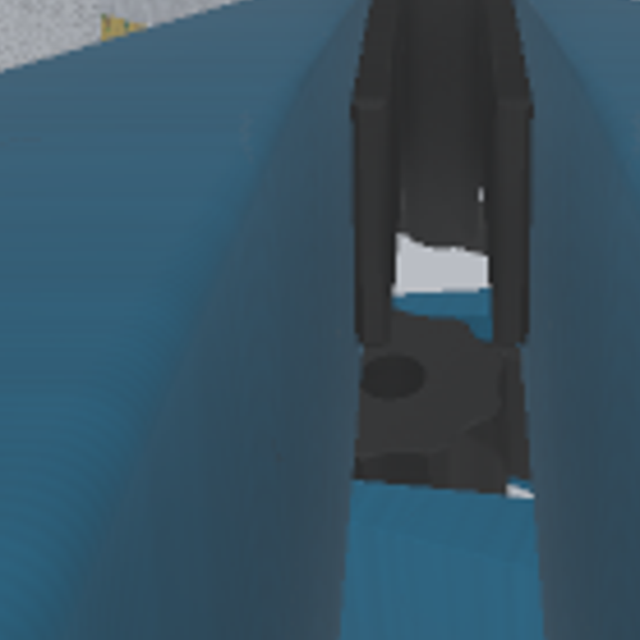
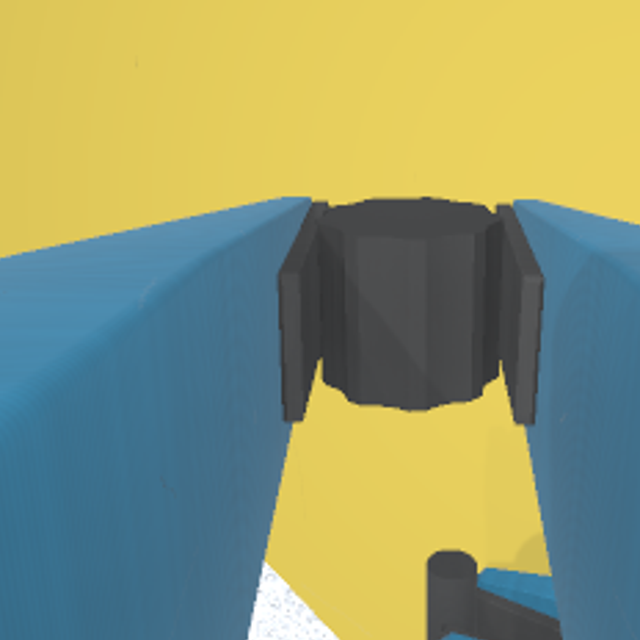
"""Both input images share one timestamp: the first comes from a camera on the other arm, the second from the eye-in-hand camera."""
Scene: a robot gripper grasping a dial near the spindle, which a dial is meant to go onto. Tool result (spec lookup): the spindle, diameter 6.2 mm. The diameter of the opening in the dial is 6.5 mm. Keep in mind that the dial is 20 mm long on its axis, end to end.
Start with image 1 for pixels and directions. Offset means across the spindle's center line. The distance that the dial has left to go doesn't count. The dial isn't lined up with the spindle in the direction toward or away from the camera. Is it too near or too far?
Too far
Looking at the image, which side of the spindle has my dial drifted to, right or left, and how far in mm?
Left, 4.5 mm
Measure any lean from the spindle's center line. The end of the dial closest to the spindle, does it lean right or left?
It leans left.
